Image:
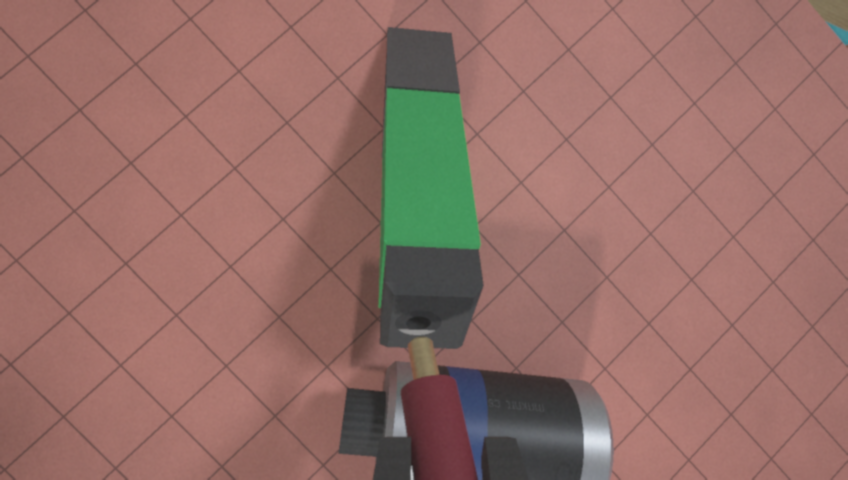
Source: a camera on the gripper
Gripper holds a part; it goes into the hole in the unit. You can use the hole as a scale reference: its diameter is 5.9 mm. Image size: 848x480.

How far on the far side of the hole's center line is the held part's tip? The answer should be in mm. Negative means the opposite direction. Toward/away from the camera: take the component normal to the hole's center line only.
-3

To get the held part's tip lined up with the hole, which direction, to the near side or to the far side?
far side

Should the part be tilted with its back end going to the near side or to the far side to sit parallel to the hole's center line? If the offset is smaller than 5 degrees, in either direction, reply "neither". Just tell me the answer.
neither

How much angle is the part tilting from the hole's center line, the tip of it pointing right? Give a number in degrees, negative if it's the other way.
-8

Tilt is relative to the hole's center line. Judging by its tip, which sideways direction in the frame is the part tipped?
Left

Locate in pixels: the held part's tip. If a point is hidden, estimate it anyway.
(419, 341)

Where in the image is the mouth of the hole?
(418, 323)

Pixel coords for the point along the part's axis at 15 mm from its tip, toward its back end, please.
(431, 406)

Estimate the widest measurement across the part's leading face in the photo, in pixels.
17 px

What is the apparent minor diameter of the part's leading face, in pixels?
8 px

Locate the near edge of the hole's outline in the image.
(418, 316)

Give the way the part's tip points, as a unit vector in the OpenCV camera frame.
[-0.17, -0.75, 0.64]

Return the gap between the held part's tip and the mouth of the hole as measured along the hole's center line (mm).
6 mm

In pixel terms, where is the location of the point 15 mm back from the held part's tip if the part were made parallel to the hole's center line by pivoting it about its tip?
(421, 407)

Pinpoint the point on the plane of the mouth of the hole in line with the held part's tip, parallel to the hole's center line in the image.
(418, 315)

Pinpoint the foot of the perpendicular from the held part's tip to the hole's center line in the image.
(419, 347)
